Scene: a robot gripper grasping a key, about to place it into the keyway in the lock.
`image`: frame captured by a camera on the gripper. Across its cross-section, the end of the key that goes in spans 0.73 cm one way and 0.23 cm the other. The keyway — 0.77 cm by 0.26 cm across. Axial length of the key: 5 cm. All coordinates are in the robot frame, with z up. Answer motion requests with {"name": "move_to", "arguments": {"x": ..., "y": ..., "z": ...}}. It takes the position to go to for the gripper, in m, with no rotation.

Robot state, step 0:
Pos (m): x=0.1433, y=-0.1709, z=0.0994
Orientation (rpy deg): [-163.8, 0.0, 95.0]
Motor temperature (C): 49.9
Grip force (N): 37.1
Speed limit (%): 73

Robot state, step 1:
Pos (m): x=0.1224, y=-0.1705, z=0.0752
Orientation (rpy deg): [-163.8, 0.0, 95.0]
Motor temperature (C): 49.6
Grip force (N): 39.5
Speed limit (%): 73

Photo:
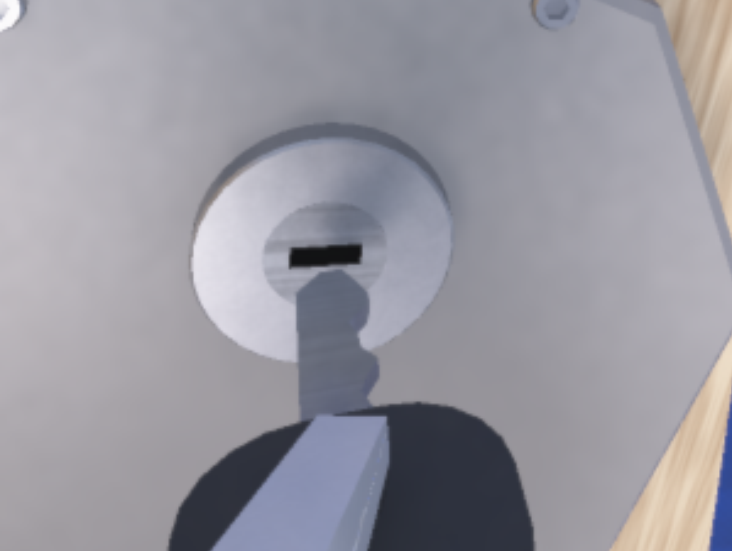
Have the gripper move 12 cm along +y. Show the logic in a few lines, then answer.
Now at x=0.1224, y=-0.1705, z=0.0752
Move by x=0.0000, y=0.1200, z=0.0000
x: 0.1224 + 0.0000 = 0.1224
y: -0.1705 + 0.1200 = -0.0505
z: 0.0752 + 0.0000 = 0.0752
Answer: {"name": "move_to", "arguments": {"x": 0.1224, "y": -0.0505, "z": 0.0752}}
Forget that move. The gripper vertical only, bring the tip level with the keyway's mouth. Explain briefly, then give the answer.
Now at x=0.1224, y=-0.1705, z=0.0752
Move by x=0.0000, y=0.0000, z=-0.0042
x: 0.1224 + 0.0000 = 0.1224
y: -0.1705 + 0.0000 = -0.1705
z: 0.0752 - 0.0042 = 0.0710
Answer: {"name": "move_to", "arguments": {"x": 0.1224, "y": -0.1705, "z": 0.0710}}
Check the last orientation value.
[-163.8, 0.0, 95.0]
